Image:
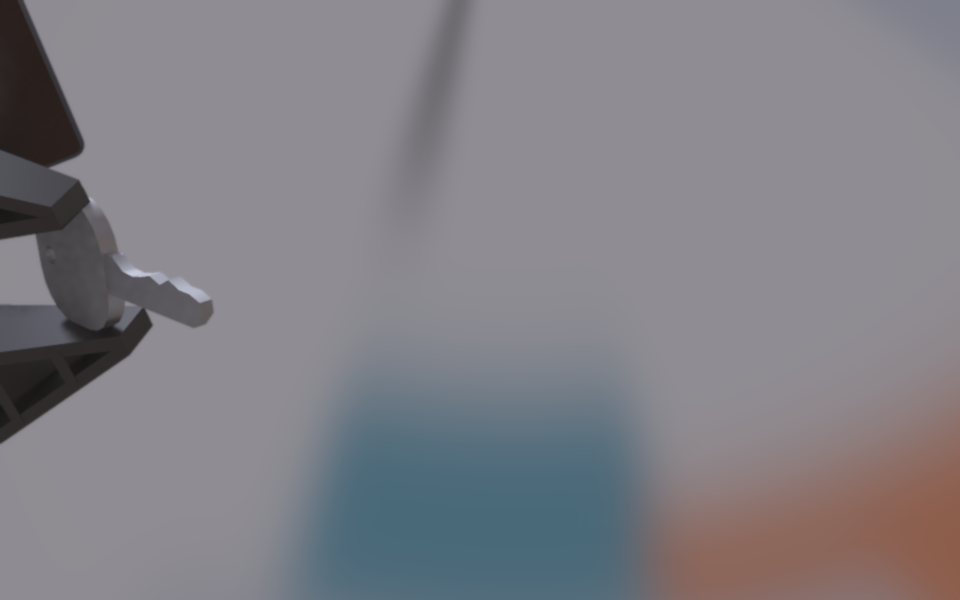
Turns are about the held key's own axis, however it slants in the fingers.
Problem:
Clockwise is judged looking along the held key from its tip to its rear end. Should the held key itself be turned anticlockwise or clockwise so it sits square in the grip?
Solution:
Anticlockwise
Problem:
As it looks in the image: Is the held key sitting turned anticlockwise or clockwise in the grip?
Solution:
Clockwise
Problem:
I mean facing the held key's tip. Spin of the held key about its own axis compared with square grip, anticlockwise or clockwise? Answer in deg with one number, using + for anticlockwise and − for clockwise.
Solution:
-18.0
